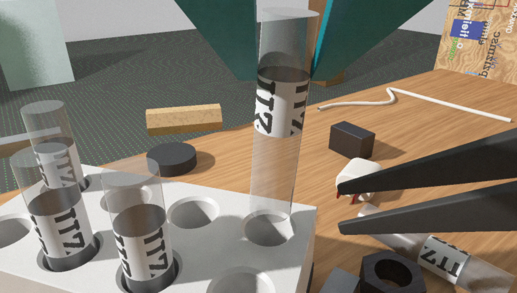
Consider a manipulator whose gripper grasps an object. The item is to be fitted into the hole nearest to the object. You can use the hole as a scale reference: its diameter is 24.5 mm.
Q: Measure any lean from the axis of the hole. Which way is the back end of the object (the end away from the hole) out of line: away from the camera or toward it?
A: Toward it
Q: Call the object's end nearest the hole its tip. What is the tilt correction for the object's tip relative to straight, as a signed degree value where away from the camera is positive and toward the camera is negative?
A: -2.0°
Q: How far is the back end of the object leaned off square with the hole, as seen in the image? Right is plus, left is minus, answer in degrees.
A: 3.7°
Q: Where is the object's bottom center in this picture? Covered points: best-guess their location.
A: [269, 210]
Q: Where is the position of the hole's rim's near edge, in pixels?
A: [268, 243]
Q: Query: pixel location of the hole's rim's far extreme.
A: [268, 211]
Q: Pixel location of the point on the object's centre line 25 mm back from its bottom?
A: [274, 167]
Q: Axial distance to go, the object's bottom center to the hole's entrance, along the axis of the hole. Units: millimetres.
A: 11.3 mm
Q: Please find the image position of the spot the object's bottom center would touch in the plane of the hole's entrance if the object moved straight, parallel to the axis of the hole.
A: [269, 227]
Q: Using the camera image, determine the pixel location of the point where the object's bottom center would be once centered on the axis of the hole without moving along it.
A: [268, 208]
